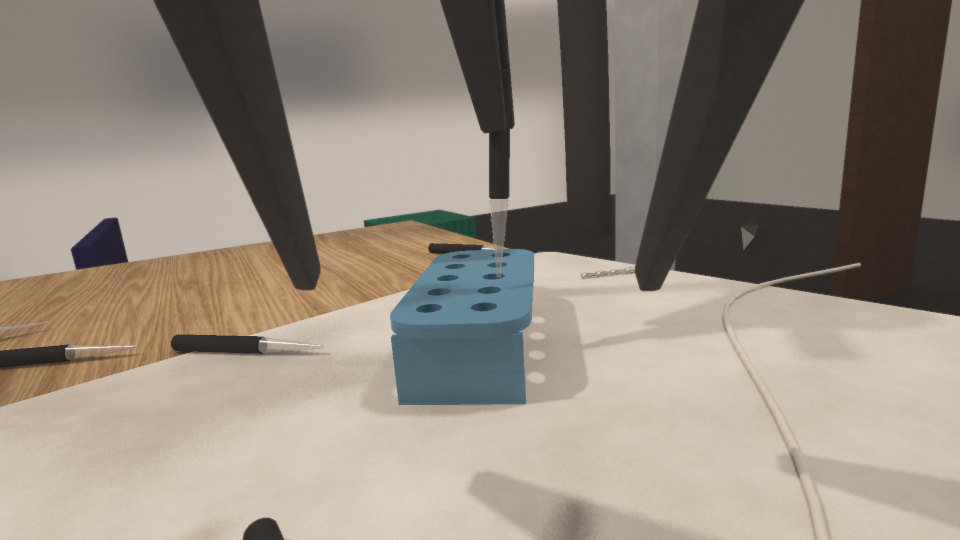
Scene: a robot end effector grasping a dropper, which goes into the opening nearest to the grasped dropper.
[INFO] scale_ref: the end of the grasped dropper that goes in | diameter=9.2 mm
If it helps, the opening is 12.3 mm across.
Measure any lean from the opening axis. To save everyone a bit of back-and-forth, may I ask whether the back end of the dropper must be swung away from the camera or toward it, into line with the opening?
Toward
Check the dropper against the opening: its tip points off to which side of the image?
Left
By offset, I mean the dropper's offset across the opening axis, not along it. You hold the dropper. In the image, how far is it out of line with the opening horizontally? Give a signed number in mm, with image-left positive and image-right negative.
-5.1 mm
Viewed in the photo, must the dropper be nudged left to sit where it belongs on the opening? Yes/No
Yes
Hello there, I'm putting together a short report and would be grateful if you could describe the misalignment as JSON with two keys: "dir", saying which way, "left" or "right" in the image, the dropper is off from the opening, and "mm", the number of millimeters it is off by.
{"dir": "right", "mm": 5.1}
